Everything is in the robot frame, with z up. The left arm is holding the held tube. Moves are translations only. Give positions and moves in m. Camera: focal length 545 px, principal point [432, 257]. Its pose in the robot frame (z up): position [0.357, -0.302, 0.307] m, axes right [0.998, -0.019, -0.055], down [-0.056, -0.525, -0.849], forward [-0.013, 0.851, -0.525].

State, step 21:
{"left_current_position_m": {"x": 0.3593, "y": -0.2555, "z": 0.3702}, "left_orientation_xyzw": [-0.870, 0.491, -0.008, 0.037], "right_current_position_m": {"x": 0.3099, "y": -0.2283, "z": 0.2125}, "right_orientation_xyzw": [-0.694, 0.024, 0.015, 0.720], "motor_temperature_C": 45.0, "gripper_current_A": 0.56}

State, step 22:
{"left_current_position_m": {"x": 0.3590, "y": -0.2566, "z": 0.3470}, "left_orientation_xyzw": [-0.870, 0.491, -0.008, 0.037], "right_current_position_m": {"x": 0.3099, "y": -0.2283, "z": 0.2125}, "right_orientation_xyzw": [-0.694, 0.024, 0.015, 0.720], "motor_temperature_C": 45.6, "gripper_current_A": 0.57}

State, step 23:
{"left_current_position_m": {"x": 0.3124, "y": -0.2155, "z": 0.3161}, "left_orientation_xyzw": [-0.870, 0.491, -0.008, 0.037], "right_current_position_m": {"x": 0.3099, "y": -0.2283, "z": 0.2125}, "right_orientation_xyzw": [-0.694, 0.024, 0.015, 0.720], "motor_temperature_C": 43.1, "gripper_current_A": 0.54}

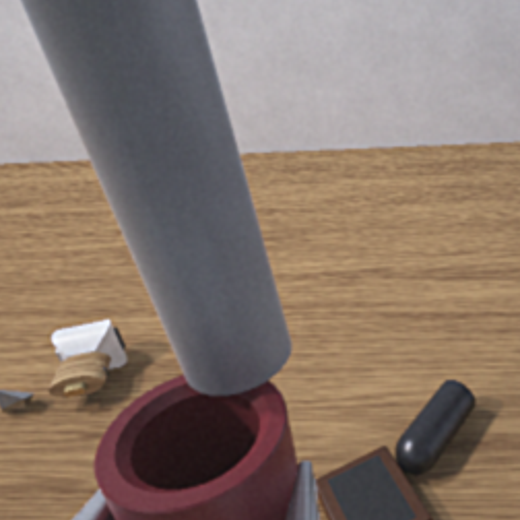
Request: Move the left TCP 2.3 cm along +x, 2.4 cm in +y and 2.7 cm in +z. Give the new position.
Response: {"x": 0.3354, "y": -0.1915, "z": 0.3431}

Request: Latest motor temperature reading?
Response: 43.1 C

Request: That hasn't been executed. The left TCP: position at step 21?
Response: {"x": 0.3593, "y": -0.2555, "z": 0.3702}
